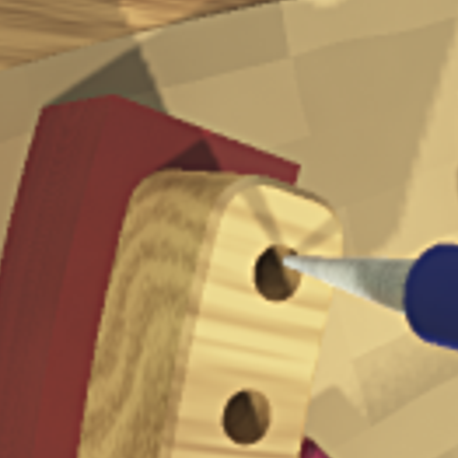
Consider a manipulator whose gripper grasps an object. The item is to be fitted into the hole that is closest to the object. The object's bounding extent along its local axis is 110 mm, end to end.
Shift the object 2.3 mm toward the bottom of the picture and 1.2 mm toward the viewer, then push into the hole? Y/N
Yes. It's already straight, so go ahead.
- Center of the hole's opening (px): (278, 273)
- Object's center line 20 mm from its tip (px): (353, 274)
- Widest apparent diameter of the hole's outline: 59 px
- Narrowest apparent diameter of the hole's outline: 48 px
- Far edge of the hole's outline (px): (301, 278)
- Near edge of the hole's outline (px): (254, 267)
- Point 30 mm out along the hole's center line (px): (381, 298)
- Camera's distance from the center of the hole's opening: 14.9 cm
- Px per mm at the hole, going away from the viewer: 5.1
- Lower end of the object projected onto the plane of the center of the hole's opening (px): (287, 260)
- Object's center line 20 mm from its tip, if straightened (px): (353, 274)
